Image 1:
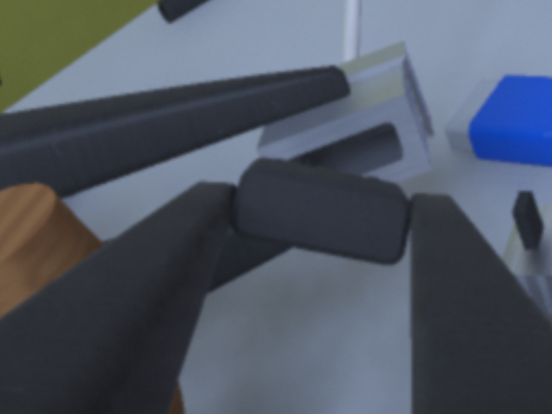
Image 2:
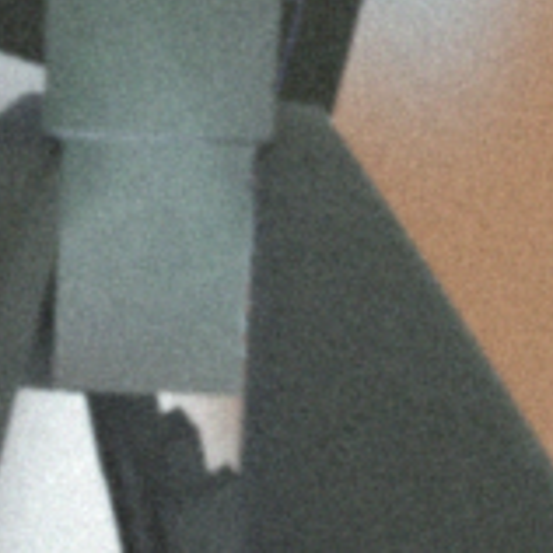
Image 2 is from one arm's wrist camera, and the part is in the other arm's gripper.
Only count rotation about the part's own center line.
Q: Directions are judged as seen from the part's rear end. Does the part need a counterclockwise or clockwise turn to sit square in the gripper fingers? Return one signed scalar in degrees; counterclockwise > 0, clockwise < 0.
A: 8
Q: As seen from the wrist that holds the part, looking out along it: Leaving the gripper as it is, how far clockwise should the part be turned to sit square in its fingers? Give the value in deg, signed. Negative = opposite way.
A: -8
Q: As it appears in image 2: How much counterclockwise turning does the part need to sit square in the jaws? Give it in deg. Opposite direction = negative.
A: -8
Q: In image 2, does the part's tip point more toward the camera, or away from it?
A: toward
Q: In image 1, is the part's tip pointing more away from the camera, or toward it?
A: away
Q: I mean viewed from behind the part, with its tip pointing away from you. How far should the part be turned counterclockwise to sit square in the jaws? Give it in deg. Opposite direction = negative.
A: 8
